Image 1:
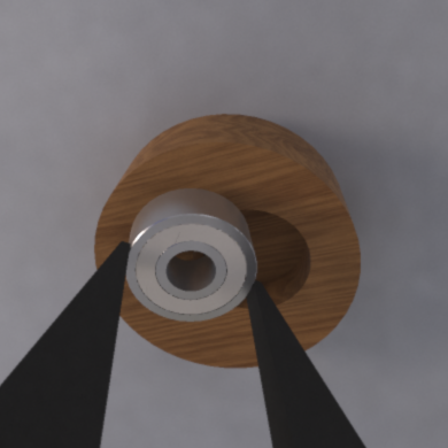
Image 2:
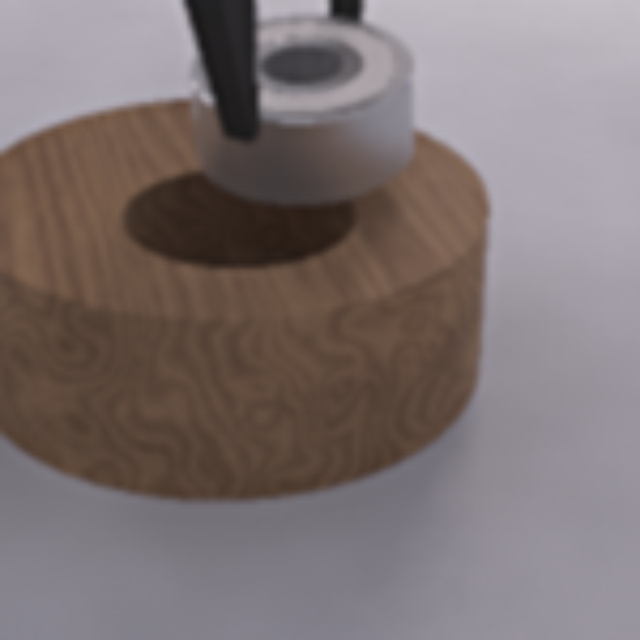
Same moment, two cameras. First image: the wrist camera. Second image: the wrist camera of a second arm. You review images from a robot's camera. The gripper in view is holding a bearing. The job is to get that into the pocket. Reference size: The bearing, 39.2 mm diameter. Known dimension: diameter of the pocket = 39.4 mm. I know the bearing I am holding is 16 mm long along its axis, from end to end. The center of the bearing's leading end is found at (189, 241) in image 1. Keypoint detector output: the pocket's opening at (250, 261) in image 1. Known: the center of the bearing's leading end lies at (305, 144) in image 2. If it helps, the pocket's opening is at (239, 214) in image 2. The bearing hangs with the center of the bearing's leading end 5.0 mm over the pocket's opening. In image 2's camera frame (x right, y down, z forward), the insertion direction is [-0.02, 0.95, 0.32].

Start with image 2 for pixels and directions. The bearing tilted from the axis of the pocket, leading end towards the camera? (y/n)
no
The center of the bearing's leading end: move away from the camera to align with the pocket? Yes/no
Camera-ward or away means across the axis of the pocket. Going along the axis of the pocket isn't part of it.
no
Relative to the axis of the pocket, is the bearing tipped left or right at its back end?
left
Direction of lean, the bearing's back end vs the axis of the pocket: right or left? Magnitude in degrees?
left, 3 degrees
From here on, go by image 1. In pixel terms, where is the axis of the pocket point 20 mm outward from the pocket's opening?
(249, 298)
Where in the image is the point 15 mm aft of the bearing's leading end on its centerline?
(190, 269)
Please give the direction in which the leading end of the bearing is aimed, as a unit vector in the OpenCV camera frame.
[0.01, -0.44, 0.90]
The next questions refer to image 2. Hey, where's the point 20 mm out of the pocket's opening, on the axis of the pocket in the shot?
(239, 103)
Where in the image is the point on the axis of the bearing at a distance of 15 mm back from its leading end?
(302, 70)
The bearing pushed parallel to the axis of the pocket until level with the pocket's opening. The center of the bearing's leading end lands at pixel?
(304, 169)
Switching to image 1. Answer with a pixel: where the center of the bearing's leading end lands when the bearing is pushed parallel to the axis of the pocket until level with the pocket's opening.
(191, 234)
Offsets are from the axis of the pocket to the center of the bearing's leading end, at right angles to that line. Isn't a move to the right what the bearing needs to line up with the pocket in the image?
Yes
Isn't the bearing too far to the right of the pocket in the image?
No
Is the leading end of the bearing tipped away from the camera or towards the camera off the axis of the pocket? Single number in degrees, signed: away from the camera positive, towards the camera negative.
-1
